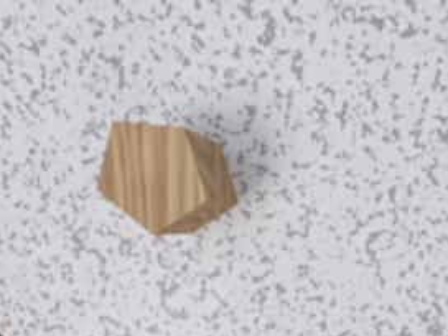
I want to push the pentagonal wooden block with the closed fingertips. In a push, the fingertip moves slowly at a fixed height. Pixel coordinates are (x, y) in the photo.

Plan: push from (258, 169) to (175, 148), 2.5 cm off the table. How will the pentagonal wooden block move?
It slides, and turns counterclockwise by about 25° (seen from above).
